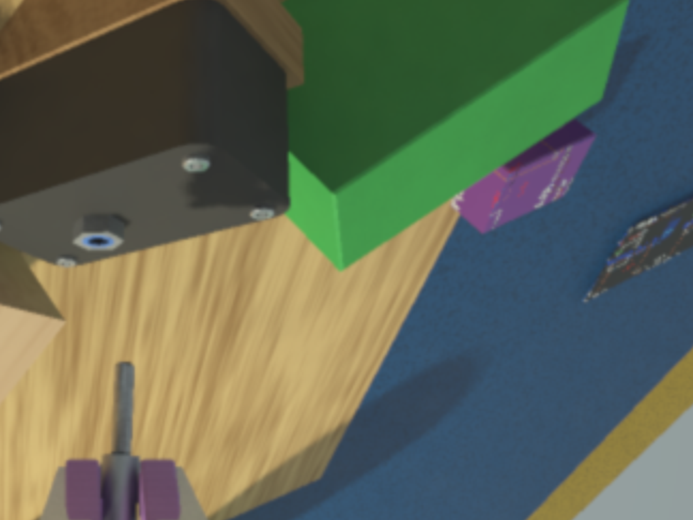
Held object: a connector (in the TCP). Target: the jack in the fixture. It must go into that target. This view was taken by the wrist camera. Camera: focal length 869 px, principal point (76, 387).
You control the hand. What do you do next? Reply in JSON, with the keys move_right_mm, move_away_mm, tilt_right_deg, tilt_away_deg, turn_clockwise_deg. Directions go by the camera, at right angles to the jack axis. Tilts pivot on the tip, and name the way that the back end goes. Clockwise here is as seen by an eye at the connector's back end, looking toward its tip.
{"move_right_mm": -5.7, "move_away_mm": 3.8, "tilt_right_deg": 2, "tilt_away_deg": -4, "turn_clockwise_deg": 0}

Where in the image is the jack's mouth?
(98, 241)

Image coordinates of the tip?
(125, 362)

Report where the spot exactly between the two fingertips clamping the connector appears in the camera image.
(119, 479)

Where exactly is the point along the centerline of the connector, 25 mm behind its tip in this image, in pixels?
(119, 492)

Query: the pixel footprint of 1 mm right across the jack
4.9

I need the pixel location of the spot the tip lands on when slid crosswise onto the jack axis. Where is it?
(95, 366)

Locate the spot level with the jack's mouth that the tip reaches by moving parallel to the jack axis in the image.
(126, 234)
